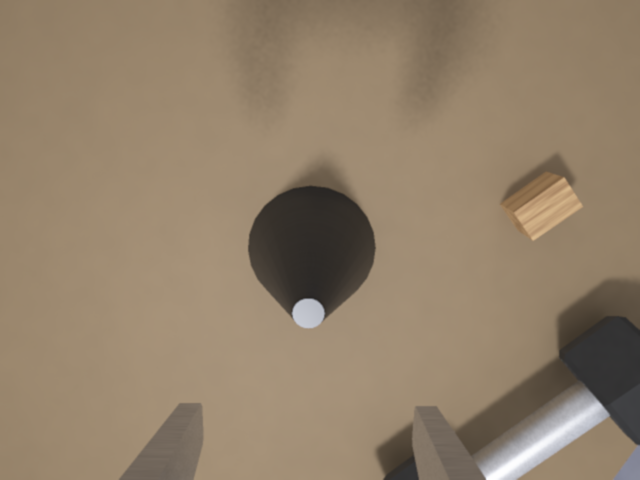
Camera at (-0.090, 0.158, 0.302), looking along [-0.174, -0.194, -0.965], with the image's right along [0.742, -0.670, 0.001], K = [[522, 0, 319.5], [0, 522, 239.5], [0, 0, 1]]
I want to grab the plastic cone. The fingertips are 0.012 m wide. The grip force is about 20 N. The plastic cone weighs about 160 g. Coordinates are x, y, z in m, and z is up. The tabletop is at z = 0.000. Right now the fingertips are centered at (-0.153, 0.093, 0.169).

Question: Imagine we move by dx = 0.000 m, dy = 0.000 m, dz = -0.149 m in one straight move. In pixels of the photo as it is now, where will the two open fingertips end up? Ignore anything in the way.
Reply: (259, 264) and (367, 265)

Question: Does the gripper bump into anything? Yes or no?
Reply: Yes
